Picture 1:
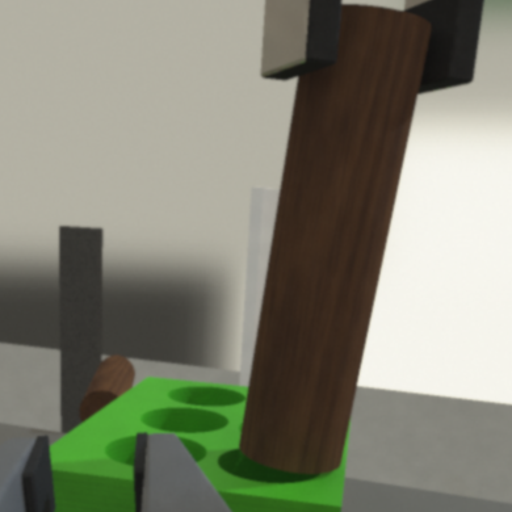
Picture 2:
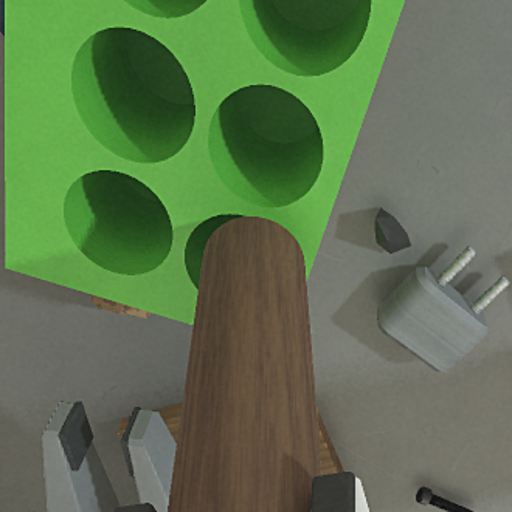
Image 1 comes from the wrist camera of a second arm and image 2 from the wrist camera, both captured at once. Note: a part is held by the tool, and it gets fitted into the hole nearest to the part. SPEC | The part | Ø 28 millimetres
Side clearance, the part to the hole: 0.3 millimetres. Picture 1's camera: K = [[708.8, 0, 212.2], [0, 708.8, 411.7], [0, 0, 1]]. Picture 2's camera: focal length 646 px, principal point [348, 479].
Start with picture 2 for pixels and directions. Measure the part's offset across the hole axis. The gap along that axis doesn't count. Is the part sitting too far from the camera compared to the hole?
No
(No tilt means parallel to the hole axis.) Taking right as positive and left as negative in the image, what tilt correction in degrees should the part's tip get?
5°
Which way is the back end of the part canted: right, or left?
It's canted right.
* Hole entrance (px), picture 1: [269, 463]
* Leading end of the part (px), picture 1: [289, 453]
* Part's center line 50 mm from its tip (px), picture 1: [323, 268]
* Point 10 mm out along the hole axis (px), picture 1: [272, 428]
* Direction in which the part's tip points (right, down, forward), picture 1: [-0.14, 0.94, 0.30]
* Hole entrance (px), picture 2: [236, 264]
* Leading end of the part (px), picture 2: [254, 265]
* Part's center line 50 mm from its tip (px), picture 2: [251, 377]
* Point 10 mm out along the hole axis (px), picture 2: [231, 281]
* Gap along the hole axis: 3 mm
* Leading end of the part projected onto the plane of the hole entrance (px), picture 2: [255, 261]
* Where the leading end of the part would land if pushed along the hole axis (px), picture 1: [288, 462]
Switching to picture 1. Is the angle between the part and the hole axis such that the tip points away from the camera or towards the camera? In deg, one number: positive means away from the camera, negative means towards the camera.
1
